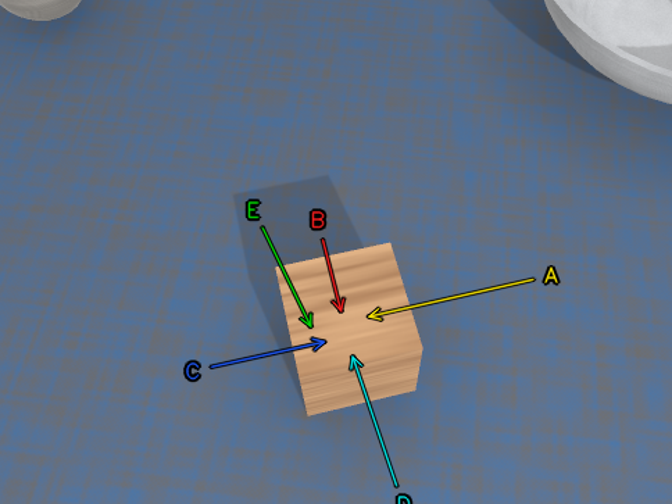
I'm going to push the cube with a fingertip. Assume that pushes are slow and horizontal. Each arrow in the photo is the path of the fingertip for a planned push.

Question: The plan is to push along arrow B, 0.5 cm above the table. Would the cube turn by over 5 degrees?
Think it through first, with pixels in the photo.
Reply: The push goes from [322, 239] to [340, 310].
In the photo, it goes mostly down.
The center of mass is at [348, 331]. Projected to the push's height, it's at [348, 347].
The push's line passes through the center of mass.
Pushing down, through the center of mass, slides it with almost no turn.
Answer: No
